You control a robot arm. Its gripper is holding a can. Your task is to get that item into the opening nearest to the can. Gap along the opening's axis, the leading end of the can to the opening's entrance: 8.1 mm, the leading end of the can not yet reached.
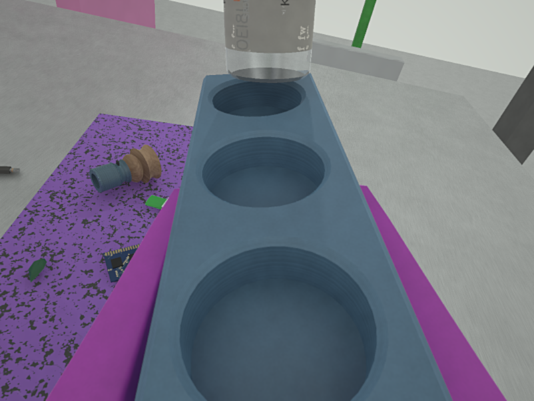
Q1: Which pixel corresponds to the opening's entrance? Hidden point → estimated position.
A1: (256, 94)

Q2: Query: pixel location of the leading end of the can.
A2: (268, 74)

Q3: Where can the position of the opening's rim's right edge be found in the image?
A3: (301, 92)

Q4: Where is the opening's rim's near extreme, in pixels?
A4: (256, 114)

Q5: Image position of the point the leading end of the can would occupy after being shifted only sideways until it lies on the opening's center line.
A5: (256, 77)

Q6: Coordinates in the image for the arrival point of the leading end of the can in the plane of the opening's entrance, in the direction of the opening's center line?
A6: (268, 90)

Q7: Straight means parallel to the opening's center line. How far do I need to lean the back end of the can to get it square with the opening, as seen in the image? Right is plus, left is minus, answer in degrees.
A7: -2.8°

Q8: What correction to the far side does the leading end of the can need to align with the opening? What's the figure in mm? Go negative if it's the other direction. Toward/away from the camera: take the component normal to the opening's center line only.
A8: -4

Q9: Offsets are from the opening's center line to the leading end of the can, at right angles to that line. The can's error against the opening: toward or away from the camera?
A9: Away

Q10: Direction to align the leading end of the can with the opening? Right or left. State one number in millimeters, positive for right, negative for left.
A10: -6

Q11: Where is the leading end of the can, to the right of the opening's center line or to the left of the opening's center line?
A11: Right

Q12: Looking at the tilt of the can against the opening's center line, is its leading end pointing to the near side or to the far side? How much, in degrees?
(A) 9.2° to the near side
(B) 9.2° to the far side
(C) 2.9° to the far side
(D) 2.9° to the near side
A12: A

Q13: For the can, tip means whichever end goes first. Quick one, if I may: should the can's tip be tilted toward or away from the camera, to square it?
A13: Away
